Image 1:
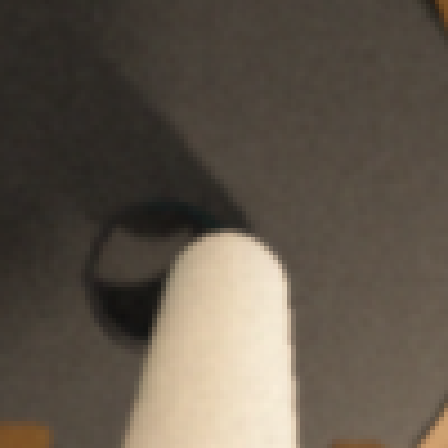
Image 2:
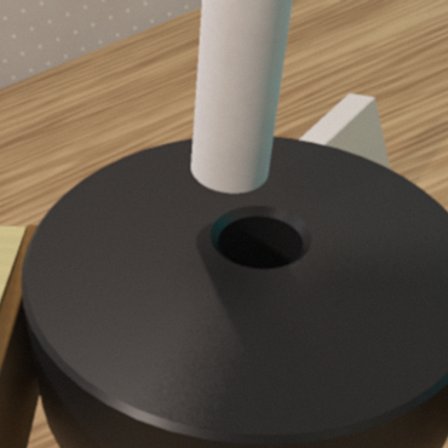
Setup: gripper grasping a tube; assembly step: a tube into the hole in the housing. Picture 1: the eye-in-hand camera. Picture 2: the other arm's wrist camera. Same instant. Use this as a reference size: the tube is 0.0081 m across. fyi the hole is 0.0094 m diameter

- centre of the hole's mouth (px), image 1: [163, 279]
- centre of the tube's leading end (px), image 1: [226, 294]
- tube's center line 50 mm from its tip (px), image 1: [216, 401]
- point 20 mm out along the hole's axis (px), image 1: [173, 313]
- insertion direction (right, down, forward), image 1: [-0.05, -0.26, 0.97]
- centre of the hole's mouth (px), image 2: [260, 236]
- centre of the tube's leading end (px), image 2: [229, 169]
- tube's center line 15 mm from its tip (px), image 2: [243, 36]
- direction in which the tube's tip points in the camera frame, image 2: [-0.10, 0.71, 0.70]
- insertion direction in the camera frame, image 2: [-0.04, 0.73, 0.68]
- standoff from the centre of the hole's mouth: 7 mm
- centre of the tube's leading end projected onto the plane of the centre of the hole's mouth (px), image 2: [228, 224]
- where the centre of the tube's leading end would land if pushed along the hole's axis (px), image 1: [221, 282]
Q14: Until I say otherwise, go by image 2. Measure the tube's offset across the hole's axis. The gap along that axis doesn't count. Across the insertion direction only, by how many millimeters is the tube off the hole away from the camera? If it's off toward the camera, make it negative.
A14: +2 mm
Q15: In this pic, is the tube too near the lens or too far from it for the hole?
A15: Too far
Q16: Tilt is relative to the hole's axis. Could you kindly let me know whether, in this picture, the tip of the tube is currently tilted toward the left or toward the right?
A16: The tip is tilted toward the left.
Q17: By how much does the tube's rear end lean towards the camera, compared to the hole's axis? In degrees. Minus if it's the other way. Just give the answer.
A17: 1
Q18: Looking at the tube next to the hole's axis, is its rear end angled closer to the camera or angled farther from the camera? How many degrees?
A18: closer, 1 deg
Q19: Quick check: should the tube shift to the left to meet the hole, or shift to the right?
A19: It should shift to the right.
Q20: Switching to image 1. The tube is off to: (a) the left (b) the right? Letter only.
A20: b
